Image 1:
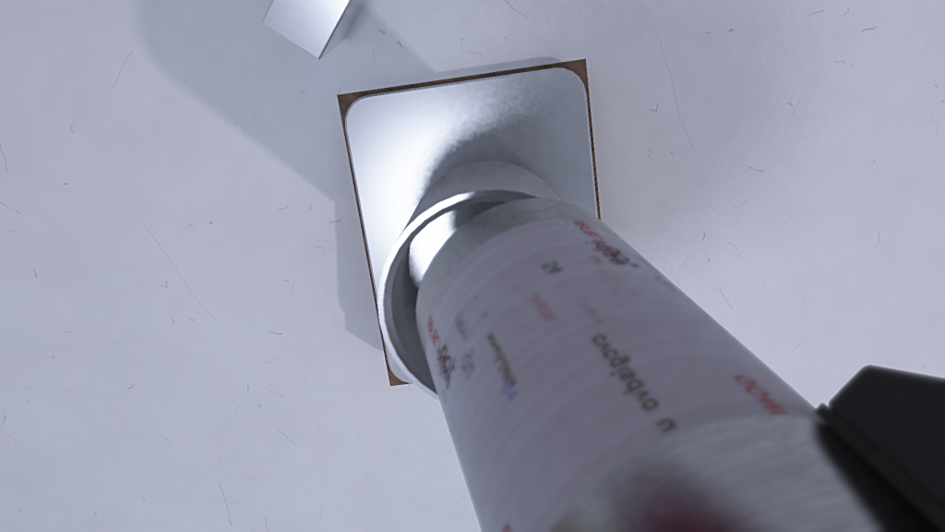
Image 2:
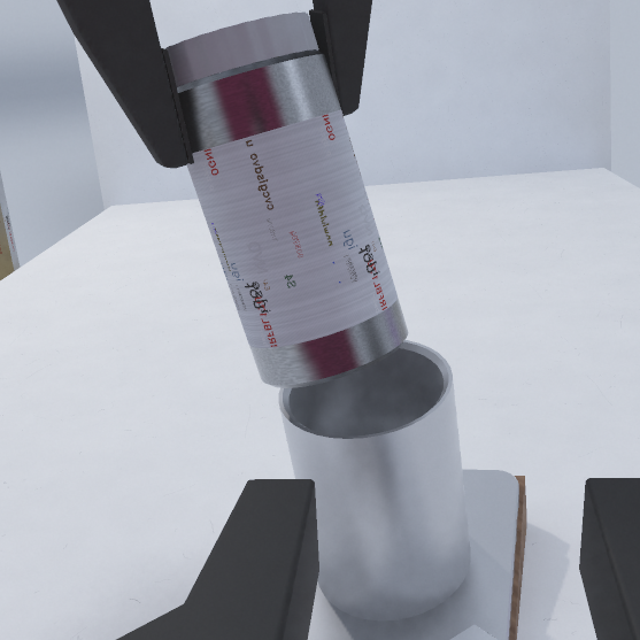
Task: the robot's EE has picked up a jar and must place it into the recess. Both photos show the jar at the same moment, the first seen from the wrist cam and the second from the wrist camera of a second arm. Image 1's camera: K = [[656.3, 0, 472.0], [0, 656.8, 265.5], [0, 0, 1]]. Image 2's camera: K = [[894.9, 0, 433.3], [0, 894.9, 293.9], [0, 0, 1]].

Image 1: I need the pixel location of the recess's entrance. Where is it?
(494, 306)
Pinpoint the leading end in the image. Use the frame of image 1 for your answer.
(522, 299)
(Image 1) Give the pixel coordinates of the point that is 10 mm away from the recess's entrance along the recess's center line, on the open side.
(495, 318)
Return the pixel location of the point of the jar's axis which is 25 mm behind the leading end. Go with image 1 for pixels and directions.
(557, 353)
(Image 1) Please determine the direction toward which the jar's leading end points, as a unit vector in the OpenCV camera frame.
[-0.24, -0.42, 0.88]
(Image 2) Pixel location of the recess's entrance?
(365, 384)
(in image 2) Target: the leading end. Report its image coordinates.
(336, 358)
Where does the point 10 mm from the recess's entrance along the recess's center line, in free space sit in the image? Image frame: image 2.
(362, 361)
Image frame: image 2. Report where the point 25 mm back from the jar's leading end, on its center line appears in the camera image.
(315, 292)
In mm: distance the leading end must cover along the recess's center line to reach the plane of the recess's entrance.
15.3 mm
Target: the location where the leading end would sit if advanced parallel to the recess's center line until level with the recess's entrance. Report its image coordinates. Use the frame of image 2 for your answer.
(342, 393)
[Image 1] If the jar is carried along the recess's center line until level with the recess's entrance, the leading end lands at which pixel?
(519, 282)
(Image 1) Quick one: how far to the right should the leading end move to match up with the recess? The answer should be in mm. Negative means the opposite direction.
-7.5
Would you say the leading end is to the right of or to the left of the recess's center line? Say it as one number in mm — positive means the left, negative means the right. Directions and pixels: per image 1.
-7.5
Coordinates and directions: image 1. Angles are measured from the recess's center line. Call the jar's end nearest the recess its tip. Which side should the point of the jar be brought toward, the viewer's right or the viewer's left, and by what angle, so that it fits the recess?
The viewer's right, 12°
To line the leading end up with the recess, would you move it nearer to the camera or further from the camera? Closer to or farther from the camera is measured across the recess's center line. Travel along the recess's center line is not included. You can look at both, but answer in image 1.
further
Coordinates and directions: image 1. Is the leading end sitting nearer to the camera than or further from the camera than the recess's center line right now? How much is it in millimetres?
5.7 mm nearer
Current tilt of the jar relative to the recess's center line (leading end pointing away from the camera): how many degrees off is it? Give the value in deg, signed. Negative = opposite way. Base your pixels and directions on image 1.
-14
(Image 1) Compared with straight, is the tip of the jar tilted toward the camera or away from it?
The tip is tilted 14° toward the camera.
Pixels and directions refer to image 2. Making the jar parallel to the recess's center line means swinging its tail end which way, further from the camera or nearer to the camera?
nearer
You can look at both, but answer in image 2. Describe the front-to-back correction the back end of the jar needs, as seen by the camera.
Leaning toward the camera
